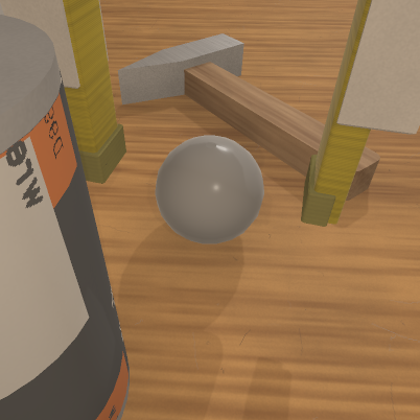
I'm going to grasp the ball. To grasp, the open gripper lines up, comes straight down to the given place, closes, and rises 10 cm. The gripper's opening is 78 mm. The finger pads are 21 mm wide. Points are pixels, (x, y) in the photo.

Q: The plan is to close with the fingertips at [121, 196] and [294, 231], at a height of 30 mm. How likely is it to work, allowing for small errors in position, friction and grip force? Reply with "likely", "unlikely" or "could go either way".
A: could go either way
